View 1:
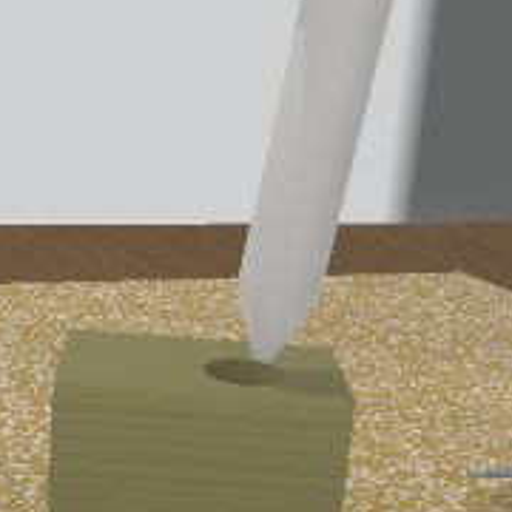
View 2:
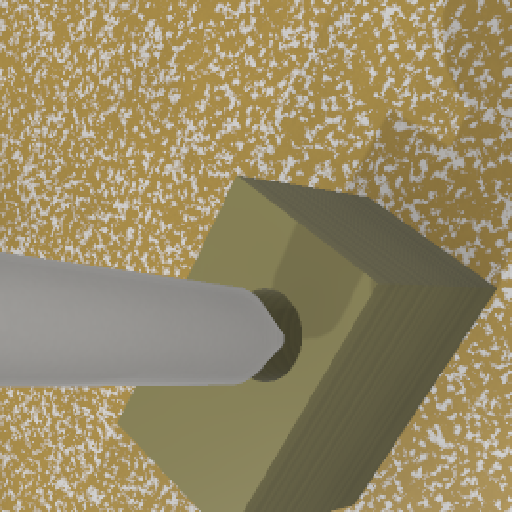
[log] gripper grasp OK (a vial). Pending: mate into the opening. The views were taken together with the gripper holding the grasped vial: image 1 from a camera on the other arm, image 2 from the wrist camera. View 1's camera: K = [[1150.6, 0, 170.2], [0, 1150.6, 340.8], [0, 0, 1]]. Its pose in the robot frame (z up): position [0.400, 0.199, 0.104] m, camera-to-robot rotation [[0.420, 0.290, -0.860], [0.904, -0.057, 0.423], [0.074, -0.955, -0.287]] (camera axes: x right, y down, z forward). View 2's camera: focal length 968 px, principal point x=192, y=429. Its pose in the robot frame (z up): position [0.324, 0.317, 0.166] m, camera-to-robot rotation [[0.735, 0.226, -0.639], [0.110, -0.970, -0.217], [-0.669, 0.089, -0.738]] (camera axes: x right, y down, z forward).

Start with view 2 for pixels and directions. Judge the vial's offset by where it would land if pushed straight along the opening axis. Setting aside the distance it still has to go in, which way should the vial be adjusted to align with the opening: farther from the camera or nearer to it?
Farther

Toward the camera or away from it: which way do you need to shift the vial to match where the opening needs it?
Away

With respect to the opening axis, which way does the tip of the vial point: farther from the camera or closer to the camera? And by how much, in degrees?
farther, 7.2°

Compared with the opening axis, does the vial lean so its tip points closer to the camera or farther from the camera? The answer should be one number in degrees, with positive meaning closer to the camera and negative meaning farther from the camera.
-7.2

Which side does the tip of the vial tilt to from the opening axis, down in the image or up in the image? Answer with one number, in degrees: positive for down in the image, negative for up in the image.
+2.9

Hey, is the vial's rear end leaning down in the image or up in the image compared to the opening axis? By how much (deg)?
up, 2.9°
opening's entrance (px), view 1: x=244, y=371
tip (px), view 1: x=262, y=358
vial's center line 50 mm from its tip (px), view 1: x=328, y=75
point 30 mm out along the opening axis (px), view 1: x=260, y=208
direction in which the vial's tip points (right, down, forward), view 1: [-0.19, 0.92, 0.35]
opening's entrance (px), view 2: x=264, y=335
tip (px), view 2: x=273, y=338
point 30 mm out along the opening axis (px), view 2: x=132, y=339
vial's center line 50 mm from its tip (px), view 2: x=52, y=323
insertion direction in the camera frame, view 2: [0.67, -0.09, 0.74]
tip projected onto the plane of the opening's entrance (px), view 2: x=289, y=338
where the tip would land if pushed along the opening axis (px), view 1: x=260, y=380

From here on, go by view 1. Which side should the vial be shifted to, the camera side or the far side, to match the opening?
The far side, 4.2 mm.

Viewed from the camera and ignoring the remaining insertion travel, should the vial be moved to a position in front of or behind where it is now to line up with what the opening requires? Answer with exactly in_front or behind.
behind
